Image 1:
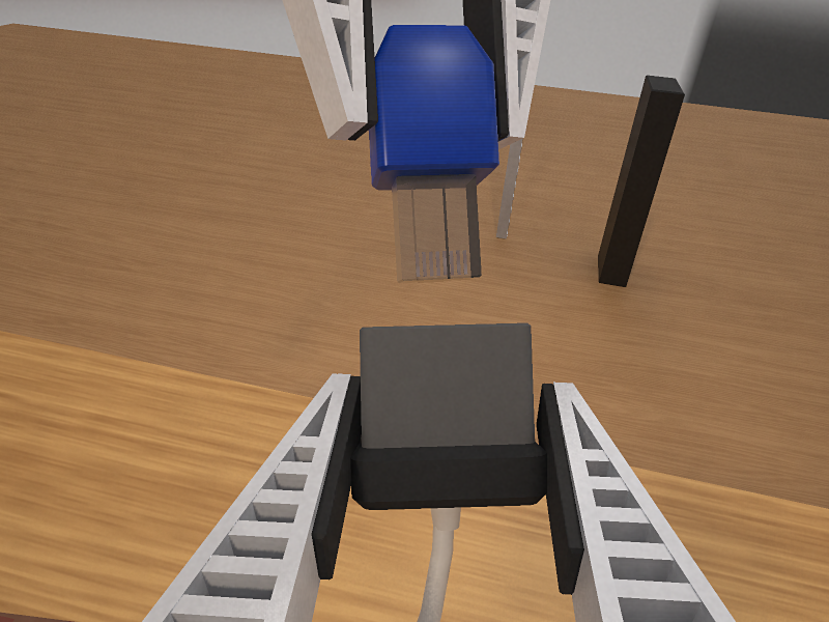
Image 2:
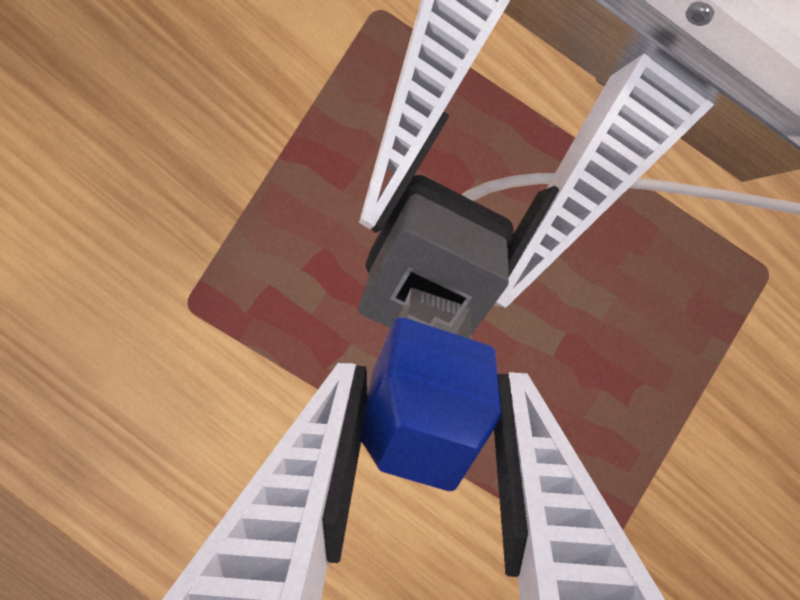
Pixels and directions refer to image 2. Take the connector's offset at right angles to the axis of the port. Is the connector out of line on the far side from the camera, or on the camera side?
On the camera side, 2.0 mm.

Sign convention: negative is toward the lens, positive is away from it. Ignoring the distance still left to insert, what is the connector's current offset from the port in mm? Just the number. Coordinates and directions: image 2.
-2.0

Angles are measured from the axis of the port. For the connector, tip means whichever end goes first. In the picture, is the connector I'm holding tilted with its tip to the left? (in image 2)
Yes

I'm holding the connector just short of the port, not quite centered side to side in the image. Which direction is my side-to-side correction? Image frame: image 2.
Leftward.

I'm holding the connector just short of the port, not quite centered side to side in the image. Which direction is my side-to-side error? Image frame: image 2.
Rightward.

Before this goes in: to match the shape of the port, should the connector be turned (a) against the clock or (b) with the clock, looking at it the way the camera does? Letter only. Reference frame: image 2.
b

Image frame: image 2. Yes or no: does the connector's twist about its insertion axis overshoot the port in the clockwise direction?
No

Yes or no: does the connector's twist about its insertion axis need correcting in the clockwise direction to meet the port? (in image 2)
Yes

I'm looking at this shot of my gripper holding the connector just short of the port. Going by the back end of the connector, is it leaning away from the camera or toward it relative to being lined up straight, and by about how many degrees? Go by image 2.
Toward the camera, 2°

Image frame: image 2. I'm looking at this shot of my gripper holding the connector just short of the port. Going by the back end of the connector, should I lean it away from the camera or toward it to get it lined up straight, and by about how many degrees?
Away from the camera, 2°
